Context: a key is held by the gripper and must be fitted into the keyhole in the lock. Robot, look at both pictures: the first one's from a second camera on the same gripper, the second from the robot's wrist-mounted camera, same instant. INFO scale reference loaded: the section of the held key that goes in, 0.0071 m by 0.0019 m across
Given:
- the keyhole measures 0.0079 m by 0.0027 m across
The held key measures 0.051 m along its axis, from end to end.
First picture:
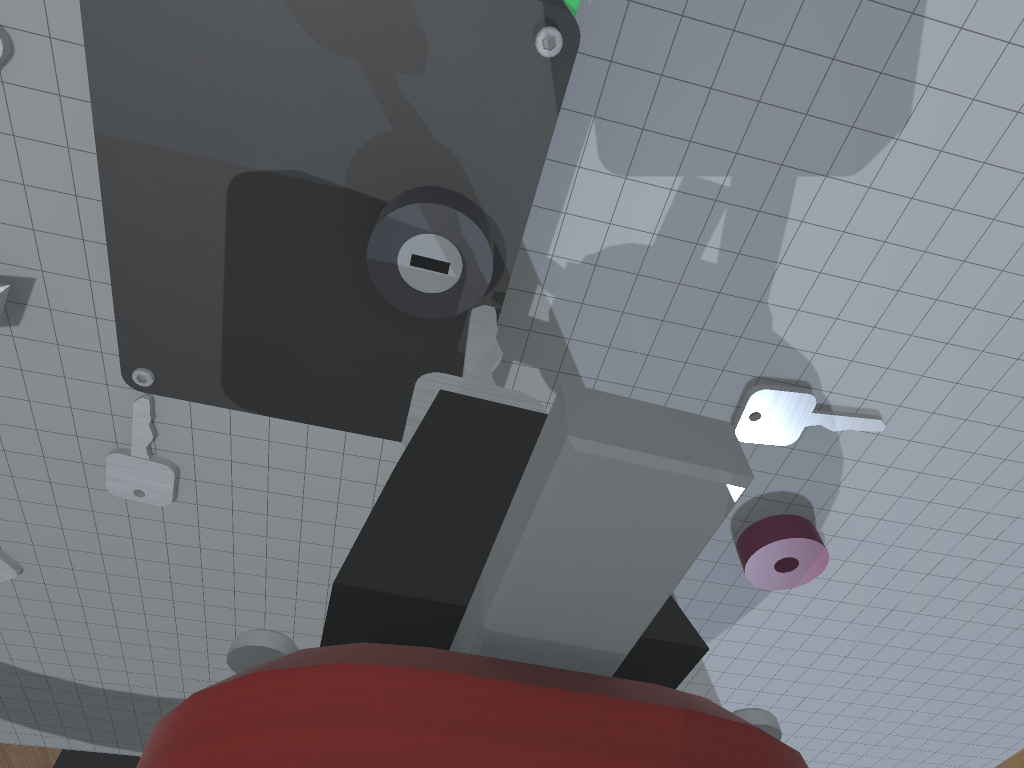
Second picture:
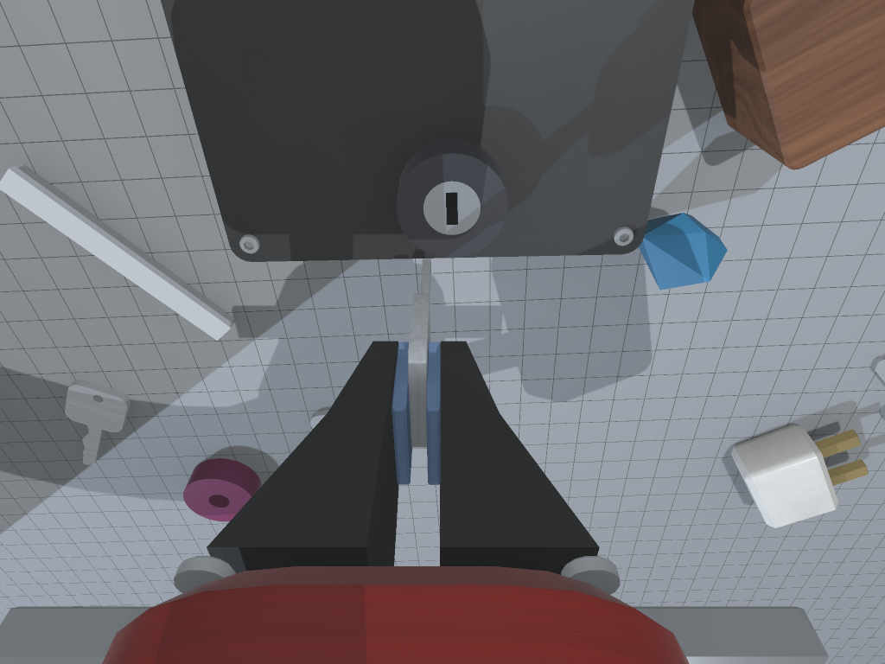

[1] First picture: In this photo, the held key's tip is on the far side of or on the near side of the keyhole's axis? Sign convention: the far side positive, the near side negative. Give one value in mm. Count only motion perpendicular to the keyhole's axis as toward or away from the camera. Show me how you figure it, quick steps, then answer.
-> The first picture: tip at [488, 309], keyhole at [430, 264]
The second picture: tip at [427, 266], keyhole at [452, 208]
Let g be the gap along the axis, d the offset away from the first picture's camera, and s the offset to the right in the first picture
s ≈ 13.1 mm
In the first picture it looks 6.3 mm out along the axis: 0.44 g + 0.89 d - 0.1 s = 6.3
In the second picture it looks -6.4 mm across the axis (right is positive): -1.0 d + 0.08 s = -6.4
Solving: g = 2.2 mm, d = 7.4 mm
Final answer: +7.4

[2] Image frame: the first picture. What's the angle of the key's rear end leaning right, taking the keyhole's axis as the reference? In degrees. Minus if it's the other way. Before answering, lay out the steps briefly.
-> Tip at [488, 309]
20 mm back along its center line: [483, 363]
If it were straight, that would be at [486, 363]
The difference has a component of 2.1 px left
At about 5.44 px/mm, that's 2.1 / 5.44 = 0.4 mm
Its rear end leans asin(0.4 / 20) = 1° that way, so its tip points right
Final answer: -1

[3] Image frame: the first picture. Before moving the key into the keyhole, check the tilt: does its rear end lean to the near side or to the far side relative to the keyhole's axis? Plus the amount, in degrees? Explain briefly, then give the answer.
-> If it were straight, the key would be seen about 30° from end-on
It's seen about 30° from end-on
Its rear end leans 30 - 30 = 0°
Final answer: 0°

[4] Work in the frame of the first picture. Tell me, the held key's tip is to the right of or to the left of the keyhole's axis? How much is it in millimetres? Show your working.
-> Tip at [488, 309], keyhole at [430, 264]
Gap along the axis ≈ 1.9 mm
Pushed straight in, it lands at [488, 305]
Its miss has a component of 63.4 px right
Scale that way ≈ 4.86 px/mm
Offset = 63.4 / 4.86 = 13.0 mm
Final answer: 13.0 mm right

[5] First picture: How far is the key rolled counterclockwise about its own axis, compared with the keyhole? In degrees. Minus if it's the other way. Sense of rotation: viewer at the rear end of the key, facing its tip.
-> -1
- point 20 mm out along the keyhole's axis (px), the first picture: [419, 313]
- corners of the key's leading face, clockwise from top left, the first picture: [484, 304], [494, 307], [492, 314], [482, 312]
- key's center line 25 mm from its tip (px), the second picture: [423, 325]
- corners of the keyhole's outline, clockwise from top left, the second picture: [445, 192], [457, 192], [457, 224], [446, 224]
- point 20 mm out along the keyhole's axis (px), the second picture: [453, 250]
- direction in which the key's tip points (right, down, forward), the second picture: [0.01, -0.58, 0.81]
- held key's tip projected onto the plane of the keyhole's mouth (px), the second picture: [427, 262]
